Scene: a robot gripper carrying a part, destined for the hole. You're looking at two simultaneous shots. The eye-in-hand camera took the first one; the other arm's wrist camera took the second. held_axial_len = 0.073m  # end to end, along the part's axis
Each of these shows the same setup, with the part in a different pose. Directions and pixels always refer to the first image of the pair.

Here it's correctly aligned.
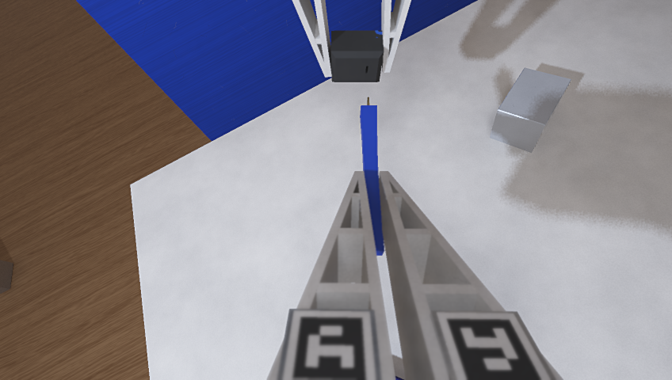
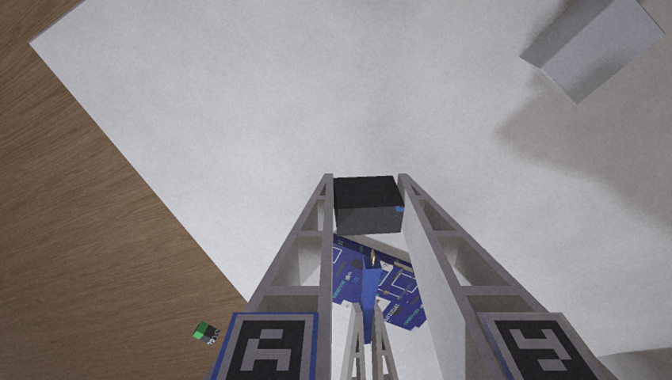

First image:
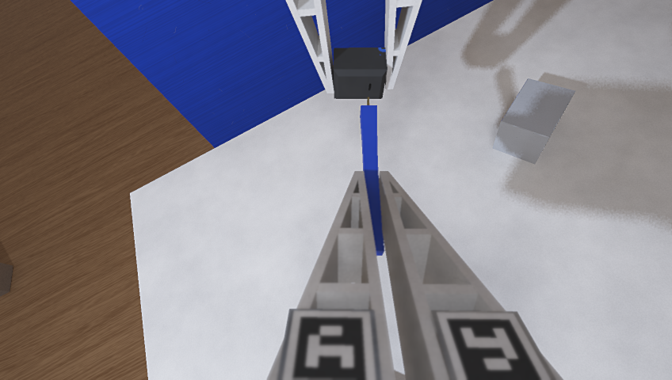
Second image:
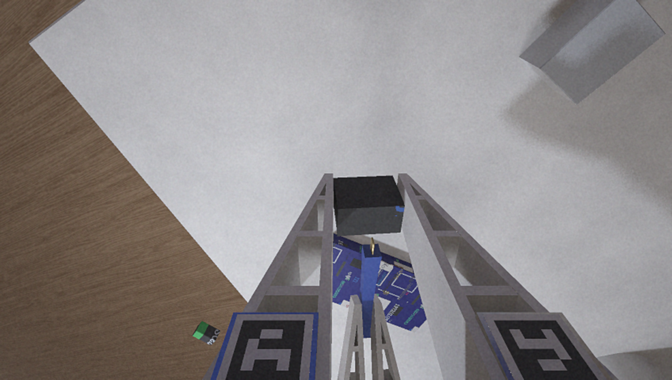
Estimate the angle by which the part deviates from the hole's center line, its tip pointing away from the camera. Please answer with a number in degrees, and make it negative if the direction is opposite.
0

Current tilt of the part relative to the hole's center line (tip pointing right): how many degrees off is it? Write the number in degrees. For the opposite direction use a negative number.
0

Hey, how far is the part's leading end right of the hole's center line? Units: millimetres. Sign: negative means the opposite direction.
-1.2

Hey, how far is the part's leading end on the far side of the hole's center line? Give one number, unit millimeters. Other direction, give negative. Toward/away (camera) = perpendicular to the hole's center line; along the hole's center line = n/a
-1.8
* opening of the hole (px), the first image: x=369, y=87
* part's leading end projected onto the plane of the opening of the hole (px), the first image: x=367, y=84
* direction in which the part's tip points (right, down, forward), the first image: [0.01, -0.91, 0.41]
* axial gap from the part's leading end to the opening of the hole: 9.4 mm
